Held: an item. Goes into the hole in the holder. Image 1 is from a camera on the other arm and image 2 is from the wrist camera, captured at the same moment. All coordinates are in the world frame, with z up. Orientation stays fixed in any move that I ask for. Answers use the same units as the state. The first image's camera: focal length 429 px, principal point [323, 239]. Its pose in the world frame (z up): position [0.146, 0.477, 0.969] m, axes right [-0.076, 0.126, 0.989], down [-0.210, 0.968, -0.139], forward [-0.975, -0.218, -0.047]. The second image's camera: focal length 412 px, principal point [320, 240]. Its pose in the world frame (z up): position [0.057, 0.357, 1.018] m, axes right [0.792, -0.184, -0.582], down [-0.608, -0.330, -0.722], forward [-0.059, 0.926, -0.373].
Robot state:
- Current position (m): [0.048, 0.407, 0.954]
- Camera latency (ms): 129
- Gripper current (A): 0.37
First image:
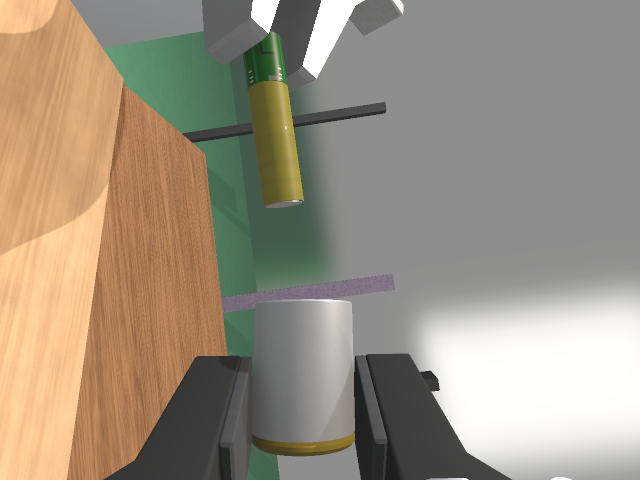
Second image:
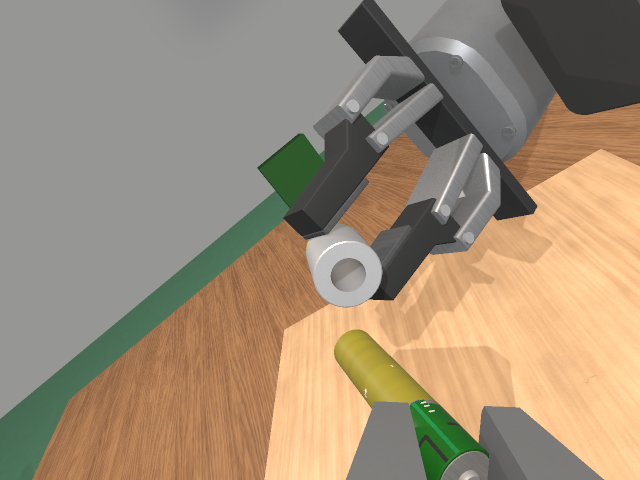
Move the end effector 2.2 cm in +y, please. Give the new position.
[0.048, 0.429, 0.954]
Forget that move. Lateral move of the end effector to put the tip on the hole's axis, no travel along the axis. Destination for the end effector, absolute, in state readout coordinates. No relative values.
[0.057, 0.408, 0.960]
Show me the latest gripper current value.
0.37 A
